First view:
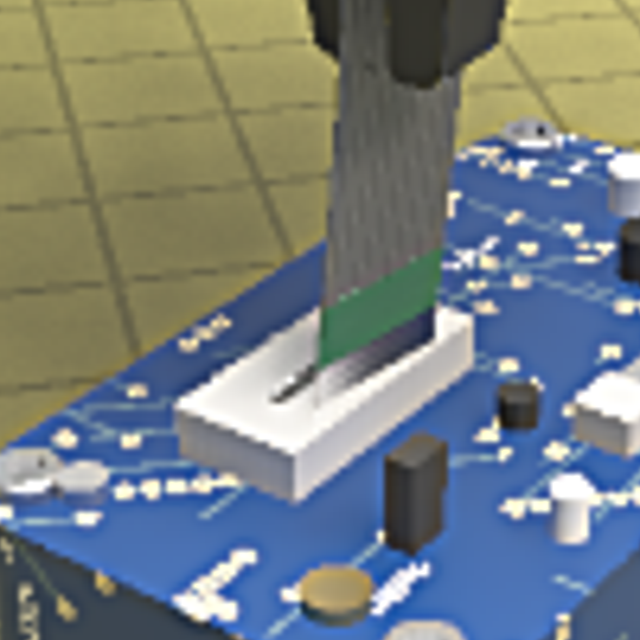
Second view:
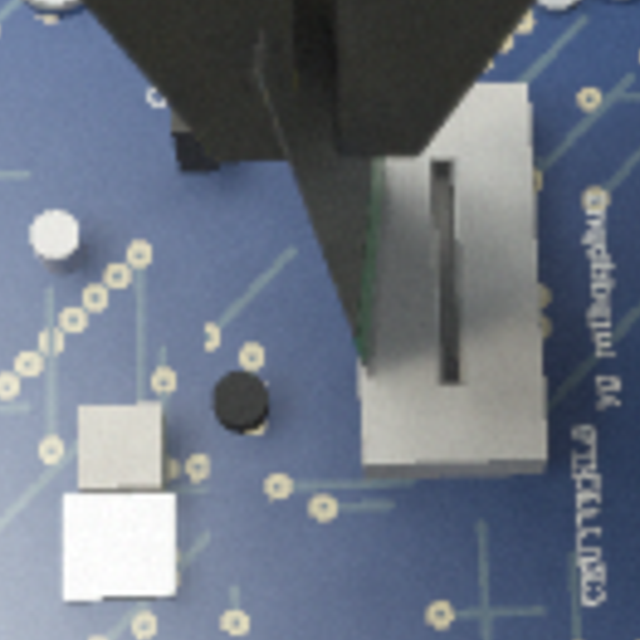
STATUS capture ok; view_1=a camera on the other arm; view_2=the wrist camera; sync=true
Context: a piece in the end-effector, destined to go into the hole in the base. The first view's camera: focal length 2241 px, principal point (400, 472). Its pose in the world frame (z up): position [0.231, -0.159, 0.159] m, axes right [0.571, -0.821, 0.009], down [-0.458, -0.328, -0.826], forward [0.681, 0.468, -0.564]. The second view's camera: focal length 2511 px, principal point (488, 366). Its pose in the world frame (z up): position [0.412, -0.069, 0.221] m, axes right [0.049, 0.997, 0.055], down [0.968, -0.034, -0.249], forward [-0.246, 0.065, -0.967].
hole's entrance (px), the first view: (330, 360)
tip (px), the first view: (374, 373)
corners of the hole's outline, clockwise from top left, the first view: (268, 397), (376, 320), (388, 324), (280, 402)
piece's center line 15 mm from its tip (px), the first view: (388, 224)
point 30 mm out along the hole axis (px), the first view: (326, 34)
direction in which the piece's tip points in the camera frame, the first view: [-0.08, 0.78, 0.62]
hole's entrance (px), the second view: (447, 269)
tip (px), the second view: (379, 272)
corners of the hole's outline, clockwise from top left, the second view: (433, 159), (452, 159), (462, 381), (442, 381)
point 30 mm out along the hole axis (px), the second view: (468, 116)
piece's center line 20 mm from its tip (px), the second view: (348, 171)
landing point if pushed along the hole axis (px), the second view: (379, 273)
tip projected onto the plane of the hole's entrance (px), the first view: (374, 376)
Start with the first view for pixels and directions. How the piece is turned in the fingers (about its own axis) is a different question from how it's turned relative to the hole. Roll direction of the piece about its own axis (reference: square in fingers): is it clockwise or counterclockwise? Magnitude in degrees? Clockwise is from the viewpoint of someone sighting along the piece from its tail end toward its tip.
7° clockwise
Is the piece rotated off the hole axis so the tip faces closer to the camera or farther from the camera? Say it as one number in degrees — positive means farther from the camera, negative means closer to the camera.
+5
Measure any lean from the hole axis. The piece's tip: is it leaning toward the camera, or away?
away
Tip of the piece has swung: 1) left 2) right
1
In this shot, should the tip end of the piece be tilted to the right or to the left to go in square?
It should be tilted to the right.
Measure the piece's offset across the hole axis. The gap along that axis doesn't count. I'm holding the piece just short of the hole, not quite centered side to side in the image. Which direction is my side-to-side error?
Rightward.
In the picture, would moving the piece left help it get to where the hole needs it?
Yes
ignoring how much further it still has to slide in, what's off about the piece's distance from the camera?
it's too close
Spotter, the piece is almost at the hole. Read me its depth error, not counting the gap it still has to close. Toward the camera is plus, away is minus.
+2.6 mm
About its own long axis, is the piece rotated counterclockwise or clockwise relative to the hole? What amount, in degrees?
7° clockwise
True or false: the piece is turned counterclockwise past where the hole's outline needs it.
False
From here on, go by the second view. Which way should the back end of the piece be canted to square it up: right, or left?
It should be canted right.
